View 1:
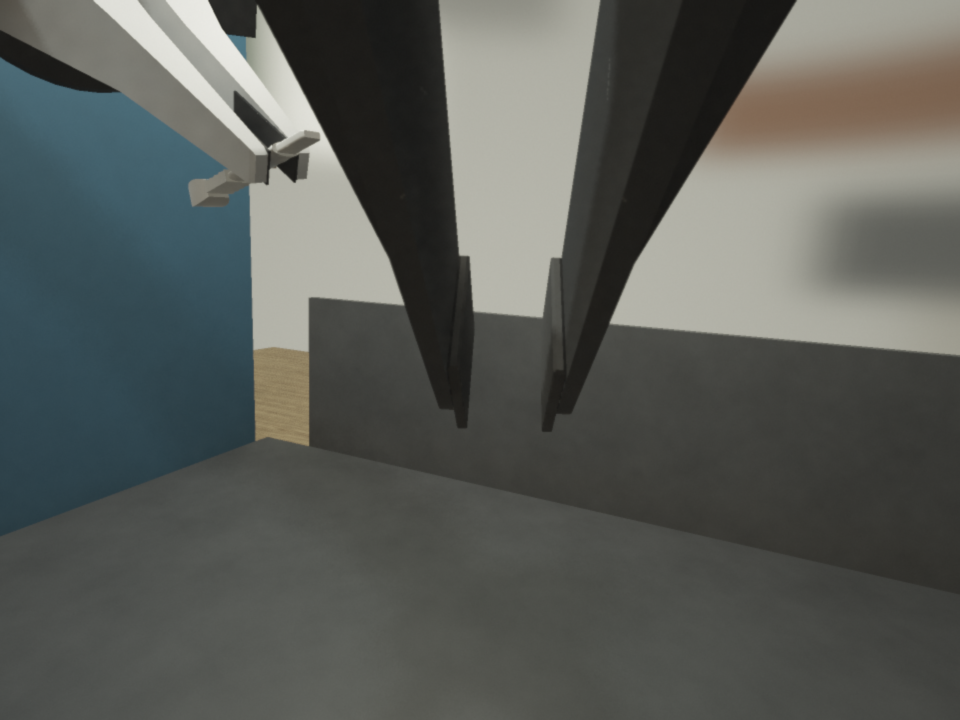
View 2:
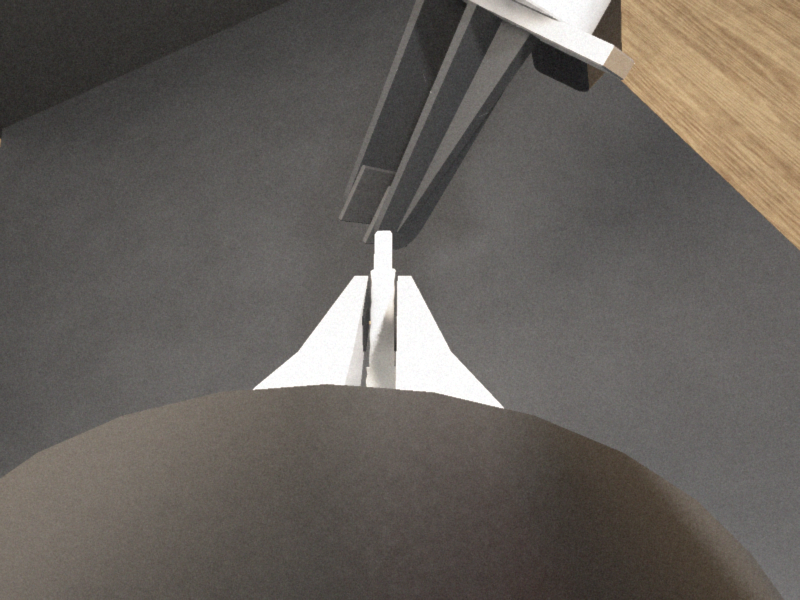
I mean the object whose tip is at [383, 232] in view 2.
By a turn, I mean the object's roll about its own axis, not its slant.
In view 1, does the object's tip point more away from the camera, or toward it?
Toward

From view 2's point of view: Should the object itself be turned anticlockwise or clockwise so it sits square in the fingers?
Clockwise

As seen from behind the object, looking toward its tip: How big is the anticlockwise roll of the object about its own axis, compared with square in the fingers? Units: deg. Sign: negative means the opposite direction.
+8
